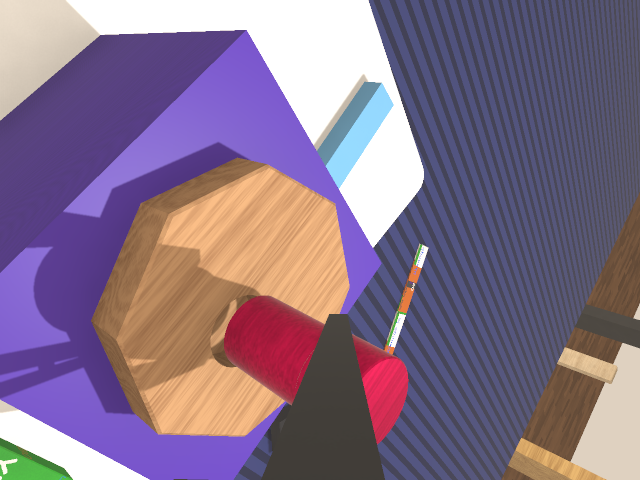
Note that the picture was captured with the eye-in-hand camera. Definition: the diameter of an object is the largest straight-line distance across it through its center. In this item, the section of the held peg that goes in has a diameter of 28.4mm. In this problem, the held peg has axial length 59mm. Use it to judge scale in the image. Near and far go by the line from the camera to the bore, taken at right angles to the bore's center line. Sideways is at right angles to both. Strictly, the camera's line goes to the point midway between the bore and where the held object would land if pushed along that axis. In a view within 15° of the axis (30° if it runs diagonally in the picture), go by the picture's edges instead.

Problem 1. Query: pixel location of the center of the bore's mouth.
x=242, y=331

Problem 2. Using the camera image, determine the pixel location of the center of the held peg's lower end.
x=255, y=331

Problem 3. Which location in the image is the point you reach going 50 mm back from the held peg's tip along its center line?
x=354, y=391

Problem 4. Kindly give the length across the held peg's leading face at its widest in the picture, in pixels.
78 px

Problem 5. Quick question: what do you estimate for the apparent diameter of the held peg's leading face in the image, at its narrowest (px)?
53 px

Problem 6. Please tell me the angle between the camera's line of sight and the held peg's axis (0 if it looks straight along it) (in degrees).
46°

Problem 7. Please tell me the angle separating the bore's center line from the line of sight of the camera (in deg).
45°

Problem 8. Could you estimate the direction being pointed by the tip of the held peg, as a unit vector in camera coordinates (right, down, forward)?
[-0.70, -0.25, 0.67]

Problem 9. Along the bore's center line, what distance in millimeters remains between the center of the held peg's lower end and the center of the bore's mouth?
7 mm

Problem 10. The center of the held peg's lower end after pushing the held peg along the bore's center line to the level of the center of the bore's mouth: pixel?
x=244, y=325

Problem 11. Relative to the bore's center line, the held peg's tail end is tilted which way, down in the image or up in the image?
down
